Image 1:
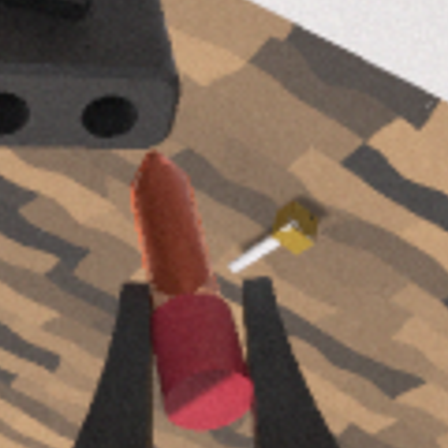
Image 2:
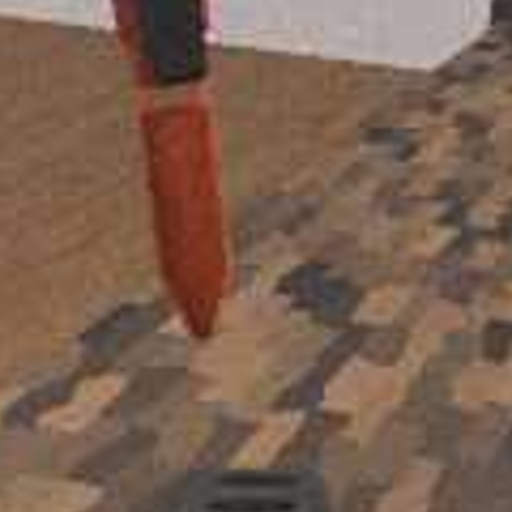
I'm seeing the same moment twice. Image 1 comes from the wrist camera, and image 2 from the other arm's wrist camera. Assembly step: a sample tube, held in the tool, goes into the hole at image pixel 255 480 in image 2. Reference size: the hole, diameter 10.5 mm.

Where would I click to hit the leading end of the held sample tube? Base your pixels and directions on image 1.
(152, 155)
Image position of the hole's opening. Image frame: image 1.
(109, 117)
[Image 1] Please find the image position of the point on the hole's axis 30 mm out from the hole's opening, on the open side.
(129, 240)
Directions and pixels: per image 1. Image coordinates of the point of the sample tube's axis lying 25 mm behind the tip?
(175, 255)
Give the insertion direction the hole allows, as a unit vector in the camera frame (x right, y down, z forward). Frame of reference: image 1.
[-0.16, -0.72, 0.68]
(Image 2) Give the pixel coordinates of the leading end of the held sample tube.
(204, 345)
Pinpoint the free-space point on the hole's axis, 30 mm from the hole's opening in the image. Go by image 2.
(257, 242)
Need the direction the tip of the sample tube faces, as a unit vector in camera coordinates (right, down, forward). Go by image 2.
[0.12, 0.98, 0.15]
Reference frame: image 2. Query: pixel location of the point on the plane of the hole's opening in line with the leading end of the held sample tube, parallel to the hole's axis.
(204, 474)
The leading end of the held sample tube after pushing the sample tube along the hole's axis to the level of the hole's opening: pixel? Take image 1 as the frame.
(139, 89)
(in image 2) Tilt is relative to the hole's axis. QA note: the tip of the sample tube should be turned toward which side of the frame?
Left
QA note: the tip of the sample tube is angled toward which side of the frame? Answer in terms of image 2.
Right
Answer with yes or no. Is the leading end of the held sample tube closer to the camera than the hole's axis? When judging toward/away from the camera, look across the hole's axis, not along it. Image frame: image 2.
no
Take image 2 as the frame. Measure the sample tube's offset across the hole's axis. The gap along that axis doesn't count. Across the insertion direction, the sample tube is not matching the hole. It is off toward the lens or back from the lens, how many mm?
Back from the lens, 4.8 mm.
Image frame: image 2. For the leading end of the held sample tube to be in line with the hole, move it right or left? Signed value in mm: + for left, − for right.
-6.7
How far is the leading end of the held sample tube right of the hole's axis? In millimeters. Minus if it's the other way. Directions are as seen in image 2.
-6.7
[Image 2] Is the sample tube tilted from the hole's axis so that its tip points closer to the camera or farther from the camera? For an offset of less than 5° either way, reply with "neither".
neither
